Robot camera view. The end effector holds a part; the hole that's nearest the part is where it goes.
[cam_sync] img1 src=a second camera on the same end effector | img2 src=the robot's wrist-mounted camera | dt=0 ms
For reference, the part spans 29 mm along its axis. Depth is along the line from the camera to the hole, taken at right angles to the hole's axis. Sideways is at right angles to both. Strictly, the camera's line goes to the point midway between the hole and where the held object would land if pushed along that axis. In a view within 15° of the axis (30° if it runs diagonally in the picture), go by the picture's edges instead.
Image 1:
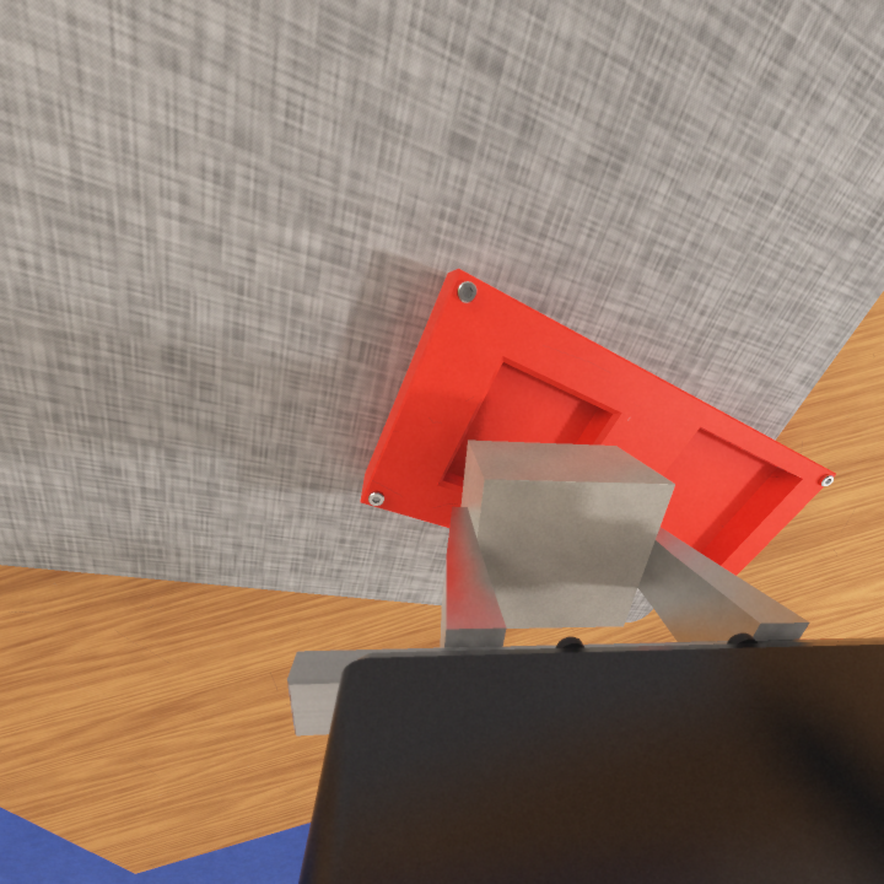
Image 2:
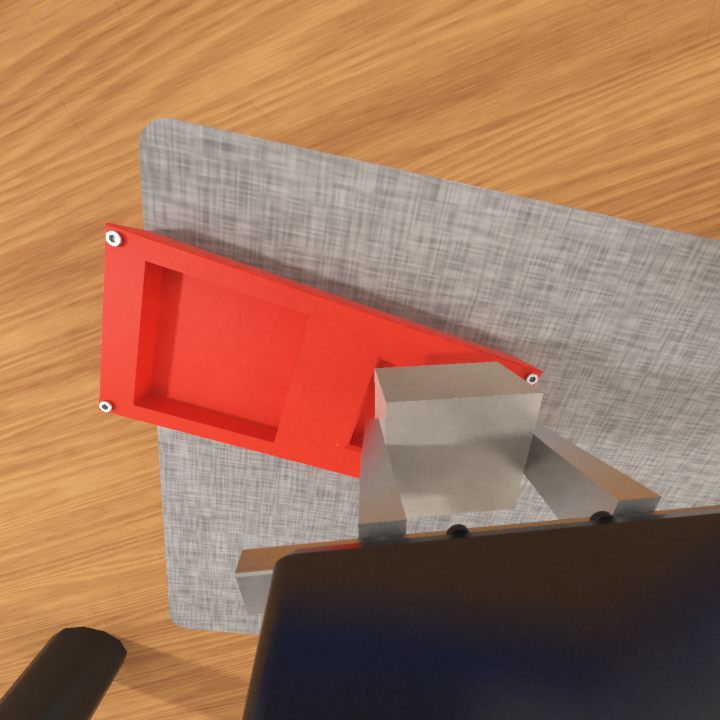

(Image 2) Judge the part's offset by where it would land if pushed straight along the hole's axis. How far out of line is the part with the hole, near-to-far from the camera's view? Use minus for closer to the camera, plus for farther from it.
-11.3 mm
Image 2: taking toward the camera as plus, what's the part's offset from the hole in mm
+11.3 mm
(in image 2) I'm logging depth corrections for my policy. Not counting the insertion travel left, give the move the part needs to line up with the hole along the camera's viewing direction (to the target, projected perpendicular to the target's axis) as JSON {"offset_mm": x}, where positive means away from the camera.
{"offset_mm": 11.3}
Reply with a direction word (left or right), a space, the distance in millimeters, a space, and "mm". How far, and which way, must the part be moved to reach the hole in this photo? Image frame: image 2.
left 10.5 mm
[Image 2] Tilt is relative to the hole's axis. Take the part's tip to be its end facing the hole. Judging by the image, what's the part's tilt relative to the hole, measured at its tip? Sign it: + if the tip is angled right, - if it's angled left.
-2°
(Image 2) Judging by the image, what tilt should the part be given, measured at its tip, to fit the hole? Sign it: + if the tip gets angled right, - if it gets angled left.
2°
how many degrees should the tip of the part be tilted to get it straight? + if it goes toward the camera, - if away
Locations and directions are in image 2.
-4°
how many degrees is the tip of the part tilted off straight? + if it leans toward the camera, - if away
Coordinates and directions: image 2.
+4°
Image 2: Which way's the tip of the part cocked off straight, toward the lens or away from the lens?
Toward
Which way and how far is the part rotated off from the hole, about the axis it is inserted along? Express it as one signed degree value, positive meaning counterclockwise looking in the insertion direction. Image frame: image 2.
+20°
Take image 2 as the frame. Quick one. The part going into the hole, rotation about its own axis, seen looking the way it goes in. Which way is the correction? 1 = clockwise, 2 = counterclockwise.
1
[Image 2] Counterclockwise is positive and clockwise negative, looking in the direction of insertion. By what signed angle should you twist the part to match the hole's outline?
-20°
